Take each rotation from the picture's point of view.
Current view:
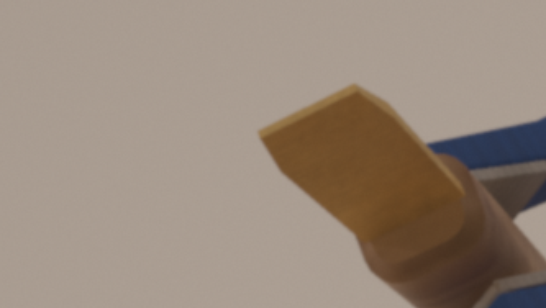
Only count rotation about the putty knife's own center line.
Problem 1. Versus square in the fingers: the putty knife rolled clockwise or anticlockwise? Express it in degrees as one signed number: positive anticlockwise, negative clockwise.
-10

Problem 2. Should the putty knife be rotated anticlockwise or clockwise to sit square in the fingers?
anticlockwise
